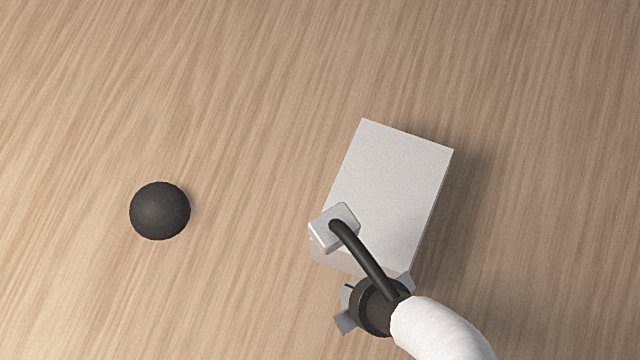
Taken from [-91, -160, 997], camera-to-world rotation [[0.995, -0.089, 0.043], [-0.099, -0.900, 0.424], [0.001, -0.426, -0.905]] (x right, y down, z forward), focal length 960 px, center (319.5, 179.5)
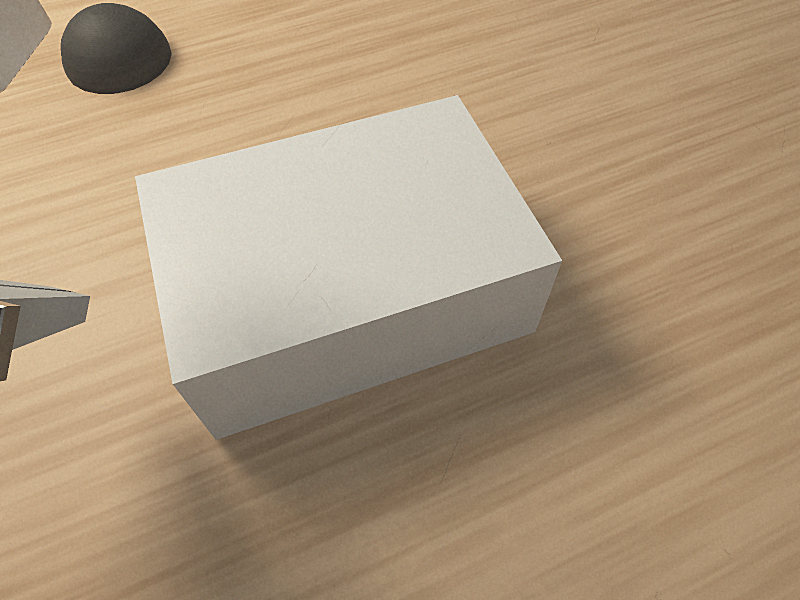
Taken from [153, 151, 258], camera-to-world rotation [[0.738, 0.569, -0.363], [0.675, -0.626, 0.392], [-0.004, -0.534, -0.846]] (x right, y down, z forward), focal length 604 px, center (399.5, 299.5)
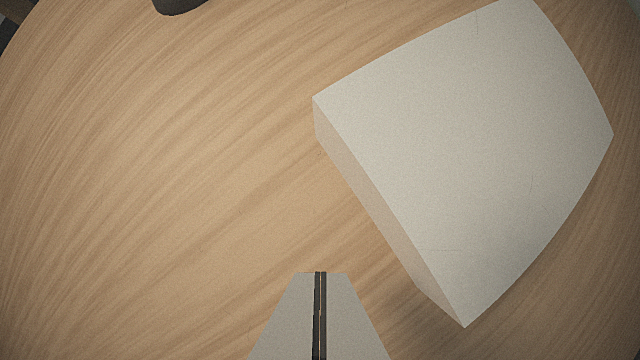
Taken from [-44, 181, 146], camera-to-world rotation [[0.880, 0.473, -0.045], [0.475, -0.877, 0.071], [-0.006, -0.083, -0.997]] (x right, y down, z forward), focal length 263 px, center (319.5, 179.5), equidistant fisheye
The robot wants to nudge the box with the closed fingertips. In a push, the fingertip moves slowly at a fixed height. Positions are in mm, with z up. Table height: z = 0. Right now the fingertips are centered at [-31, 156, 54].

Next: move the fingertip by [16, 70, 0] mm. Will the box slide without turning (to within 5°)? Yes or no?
No

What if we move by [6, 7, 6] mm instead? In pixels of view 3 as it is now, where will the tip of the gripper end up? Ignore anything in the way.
[346, 276]

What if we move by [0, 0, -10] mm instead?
[320, 272]

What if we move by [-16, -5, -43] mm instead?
[288, 250]

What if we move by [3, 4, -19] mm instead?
[330, 261]

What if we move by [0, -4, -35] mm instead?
[317, 265]

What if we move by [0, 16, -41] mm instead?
[335, 229]

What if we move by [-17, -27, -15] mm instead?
[255, 301]
